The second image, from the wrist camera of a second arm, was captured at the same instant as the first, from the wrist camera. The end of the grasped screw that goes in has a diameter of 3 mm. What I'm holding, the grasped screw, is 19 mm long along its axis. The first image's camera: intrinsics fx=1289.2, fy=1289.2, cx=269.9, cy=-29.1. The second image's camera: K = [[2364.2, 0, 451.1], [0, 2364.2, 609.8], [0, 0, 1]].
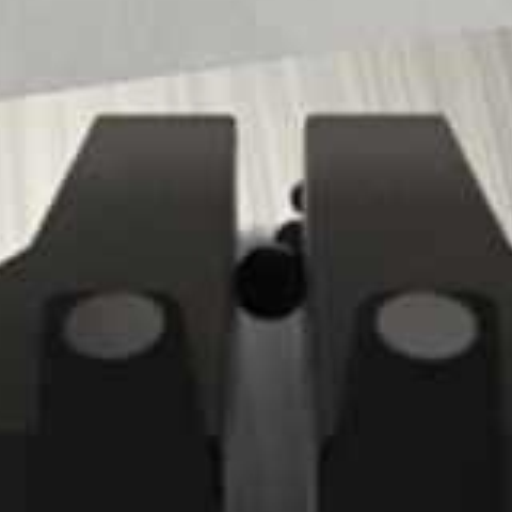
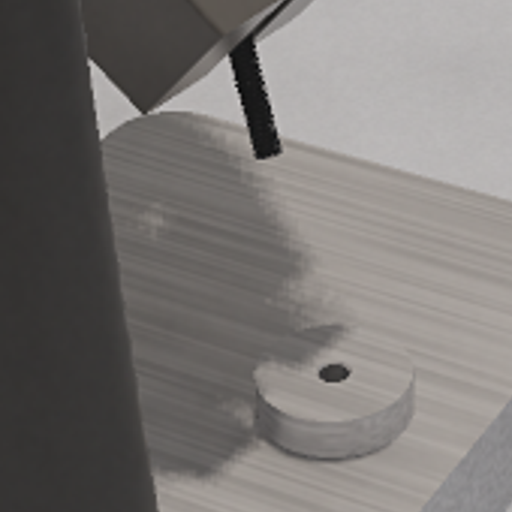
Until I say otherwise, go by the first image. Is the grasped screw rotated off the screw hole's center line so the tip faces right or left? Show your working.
Tip at x=296, y=237
10 mm back along its center line: x=283, y=259
If it were straight, that would be at x=299, y=208
The difference has a component of 16.0 px left
At about 14.48 px/mm, that's 16.0 / 14.48 = 1.1 mm
Its upper end leans asin(1.1 / 10) = 6° that way, so its tip points right
Final answer: right
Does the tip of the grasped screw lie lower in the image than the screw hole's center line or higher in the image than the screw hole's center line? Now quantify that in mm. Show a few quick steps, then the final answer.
Tip at x=296, y=237, screw hole at x=308, y=198
Gap along the axis ≈ 22.2 mm
Pushed straight in, it lands at x=291, y=286
Its miss has a component of 88.0 px down in the image
Scale that way ≈ 10.71 px/mm
Offset = 88.0 / 10.71 = 8.2 mm
Final answer: lower, 8.2 mm
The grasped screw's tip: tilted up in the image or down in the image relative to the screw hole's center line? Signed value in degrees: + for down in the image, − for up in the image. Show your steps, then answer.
Tip at x=296, y=237
10 mm back along its center line: x=283, y=259
If it were straight, that would be at x=299, y=208
The difference has a component of 48.8 px down in the image
At about 14.48 px/mm, that's 48.8 / 14.48 = 3.4 mm
Its upper end leans asin(3.4 / 10) = 20° that way, so its tip points up in the image
Final answer: -20
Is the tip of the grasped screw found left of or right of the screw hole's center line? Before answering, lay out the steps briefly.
Tip at x=296, y=237, screw hole at x=308, y=198
Gap along the axis ≈ 22.2 mm
Pushed straight in, it lands at x=291, y=286
Its miss has a component of 17.9 px left
Scale that way ≈ 10.69 px/mm
Offset = 17.9 / 10.69 = 1.7 mm
Final answer: left
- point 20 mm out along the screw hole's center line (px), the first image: x=315, y=141
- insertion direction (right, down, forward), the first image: [0.00, 0.39, 0.92]
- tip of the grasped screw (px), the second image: x=268, y=154
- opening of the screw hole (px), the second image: x=333, y=371
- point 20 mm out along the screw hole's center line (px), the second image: x=324, y=208
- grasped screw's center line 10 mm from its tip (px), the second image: x=243, y=56
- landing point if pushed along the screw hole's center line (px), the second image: x=283, y=335
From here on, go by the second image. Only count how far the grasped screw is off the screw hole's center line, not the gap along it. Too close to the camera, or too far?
Too far.
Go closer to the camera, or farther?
Closer.
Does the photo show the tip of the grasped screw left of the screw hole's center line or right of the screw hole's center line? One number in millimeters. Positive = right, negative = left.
-5.0
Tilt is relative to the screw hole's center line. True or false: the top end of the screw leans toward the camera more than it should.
False
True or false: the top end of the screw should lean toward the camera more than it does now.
True
